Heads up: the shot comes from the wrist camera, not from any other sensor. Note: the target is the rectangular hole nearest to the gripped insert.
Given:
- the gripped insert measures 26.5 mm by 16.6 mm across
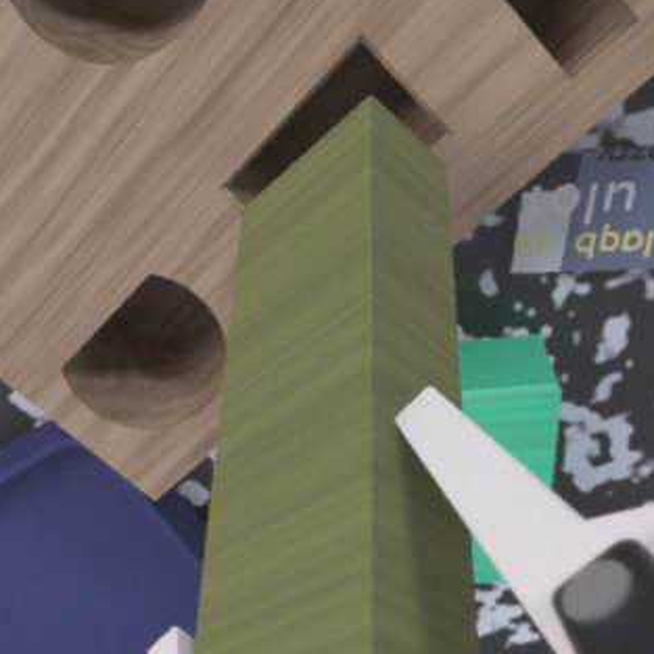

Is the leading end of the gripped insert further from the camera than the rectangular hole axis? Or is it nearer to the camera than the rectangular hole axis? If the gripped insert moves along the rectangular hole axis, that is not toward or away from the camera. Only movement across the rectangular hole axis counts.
Further

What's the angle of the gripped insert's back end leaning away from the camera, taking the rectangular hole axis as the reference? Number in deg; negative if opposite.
19

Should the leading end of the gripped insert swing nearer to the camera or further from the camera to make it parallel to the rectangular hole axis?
Further

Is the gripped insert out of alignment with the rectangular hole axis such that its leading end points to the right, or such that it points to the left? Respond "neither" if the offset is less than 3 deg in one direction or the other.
neither

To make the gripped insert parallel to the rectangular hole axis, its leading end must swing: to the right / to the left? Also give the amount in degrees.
Left, 1 deg

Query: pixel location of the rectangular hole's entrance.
(331, 163)

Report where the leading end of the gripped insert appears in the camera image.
(339, 188)

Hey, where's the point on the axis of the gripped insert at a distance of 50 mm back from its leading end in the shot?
(333, 441)

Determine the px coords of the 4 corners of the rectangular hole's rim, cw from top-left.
(361, 42), (446, 135), (306, 267), (225, 189)

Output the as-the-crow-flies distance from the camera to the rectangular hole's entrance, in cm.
16.5 cm

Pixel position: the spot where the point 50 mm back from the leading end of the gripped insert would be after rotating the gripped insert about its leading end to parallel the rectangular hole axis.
(343, 334)

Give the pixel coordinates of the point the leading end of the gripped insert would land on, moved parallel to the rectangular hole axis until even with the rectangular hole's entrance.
(339, 172)
